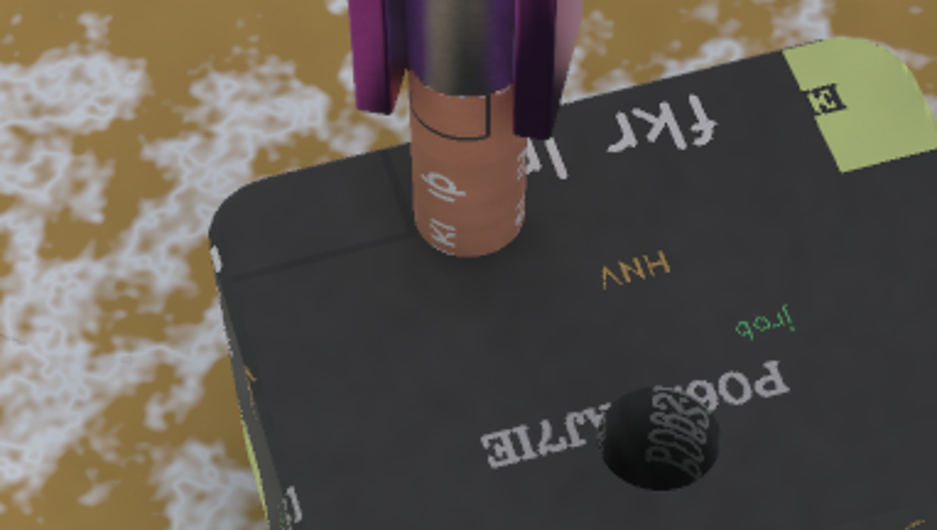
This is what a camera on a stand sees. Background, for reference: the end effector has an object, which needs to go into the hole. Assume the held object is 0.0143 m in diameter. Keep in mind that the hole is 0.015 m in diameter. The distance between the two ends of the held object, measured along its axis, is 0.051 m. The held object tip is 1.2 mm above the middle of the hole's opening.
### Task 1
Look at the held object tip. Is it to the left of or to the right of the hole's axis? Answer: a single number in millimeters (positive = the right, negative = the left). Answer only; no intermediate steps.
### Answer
-24.8

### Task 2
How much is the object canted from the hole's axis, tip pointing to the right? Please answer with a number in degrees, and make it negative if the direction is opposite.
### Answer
0

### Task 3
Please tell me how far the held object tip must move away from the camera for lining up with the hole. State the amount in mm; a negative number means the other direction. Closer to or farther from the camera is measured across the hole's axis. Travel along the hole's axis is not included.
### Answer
-32.6

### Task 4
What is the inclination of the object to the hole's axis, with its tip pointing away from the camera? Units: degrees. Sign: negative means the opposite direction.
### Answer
1

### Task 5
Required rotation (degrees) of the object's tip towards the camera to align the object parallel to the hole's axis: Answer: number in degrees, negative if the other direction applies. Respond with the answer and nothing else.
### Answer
1
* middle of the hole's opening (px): (658, 438)
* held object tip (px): (469, 213)
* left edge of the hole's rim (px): (597, 436)
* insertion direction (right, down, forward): [0.07, 0.48, 0.87]
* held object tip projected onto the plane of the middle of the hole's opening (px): (469, 219)
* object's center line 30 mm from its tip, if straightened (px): (466, 53)
